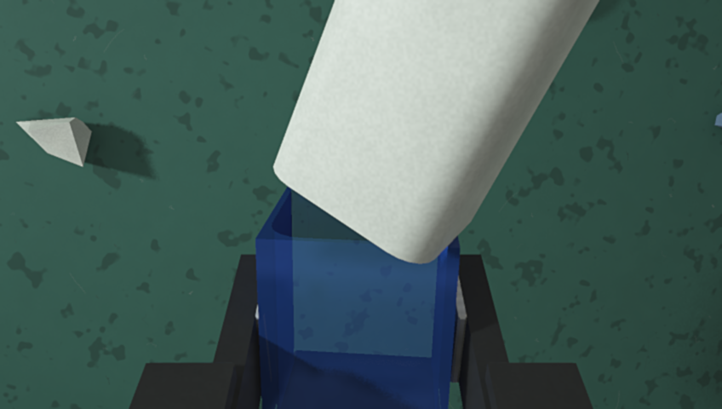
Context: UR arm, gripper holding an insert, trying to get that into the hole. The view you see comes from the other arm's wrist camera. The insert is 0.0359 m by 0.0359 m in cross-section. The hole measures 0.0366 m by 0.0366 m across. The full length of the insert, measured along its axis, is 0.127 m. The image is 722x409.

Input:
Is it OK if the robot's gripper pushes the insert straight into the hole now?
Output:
Not yet. Swing the insert's back end 21 deg to the left and 11 deg away from the viewer, pivoting on its tip. Twist it 23 deg anticlockwise, as seen from its back end. Move the insert 3 mm to the left and 10 mm away from the viewer. Then push it straight in.

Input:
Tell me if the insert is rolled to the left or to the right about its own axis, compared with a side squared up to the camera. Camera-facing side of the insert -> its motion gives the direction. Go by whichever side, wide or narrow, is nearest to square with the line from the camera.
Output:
left
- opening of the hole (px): (363,209)
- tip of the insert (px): (378,191)
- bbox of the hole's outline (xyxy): [264, 182, 452, 244]
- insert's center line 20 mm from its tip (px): (420,105)
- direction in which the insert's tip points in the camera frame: [-0.37, 0.80, 0.47]
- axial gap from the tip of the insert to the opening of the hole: 7 mm
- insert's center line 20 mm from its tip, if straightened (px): (381,92)
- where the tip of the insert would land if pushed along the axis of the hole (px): (377,225)
